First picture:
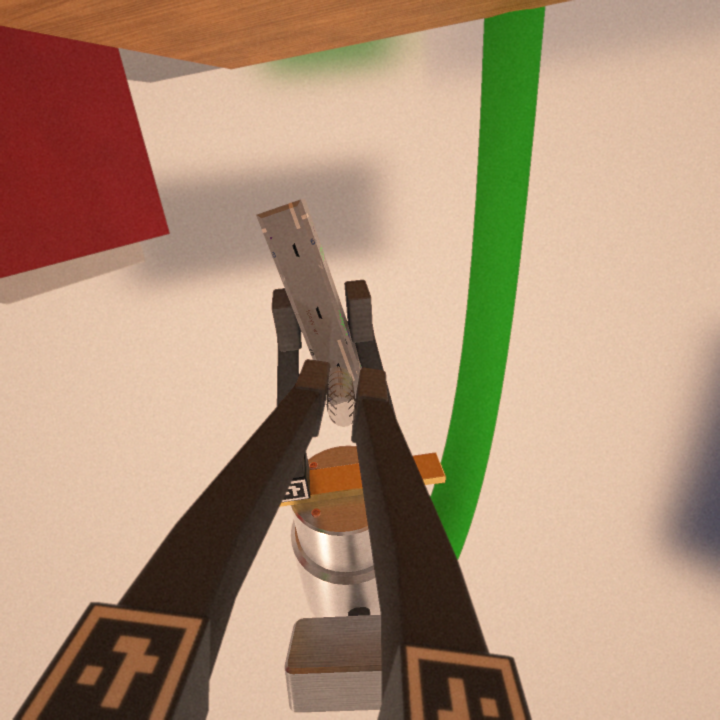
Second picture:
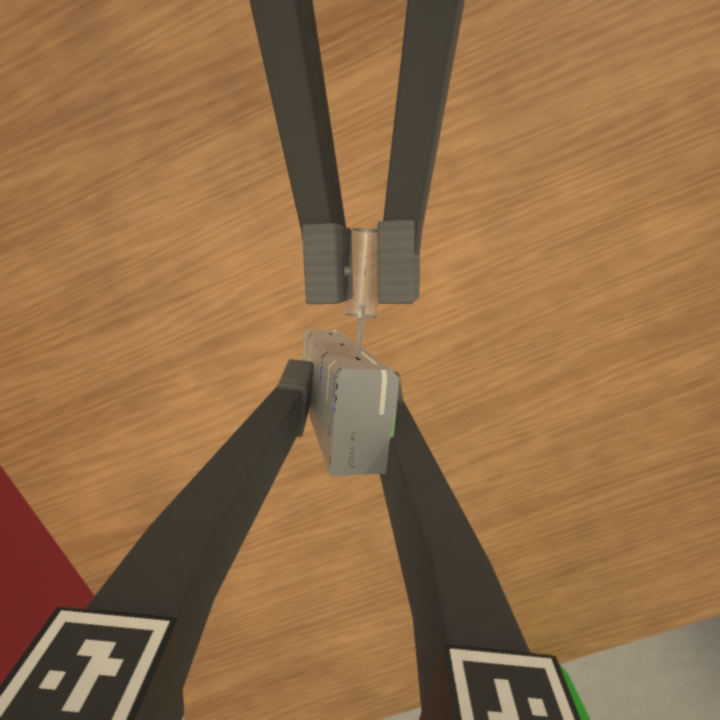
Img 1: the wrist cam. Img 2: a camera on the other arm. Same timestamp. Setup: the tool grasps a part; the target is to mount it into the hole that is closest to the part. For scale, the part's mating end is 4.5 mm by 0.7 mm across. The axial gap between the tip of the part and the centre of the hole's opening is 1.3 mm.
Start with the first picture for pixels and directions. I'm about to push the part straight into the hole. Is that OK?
Yes. It's lined up and straight, so guide it straight in.
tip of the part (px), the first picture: [339, 370]
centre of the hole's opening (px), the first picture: [339, 368]
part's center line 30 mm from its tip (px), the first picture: [341, 404]
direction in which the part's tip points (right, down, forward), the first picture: [-0.07, -0.36, 0.93]
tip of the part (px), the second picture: [358, 354]
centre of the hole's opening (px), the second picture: [357, 358]
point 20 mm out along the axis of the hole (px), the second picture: [363, 290]
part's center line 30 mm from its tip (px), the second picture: [366, 250]
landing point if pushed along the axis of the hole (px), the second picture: [357, 358]
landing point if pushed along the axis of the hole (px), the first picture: [339, 368]
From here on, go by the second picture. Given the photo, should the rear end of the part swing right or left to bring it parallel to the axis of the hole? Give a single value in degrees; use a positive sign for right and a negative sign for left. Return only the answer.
0
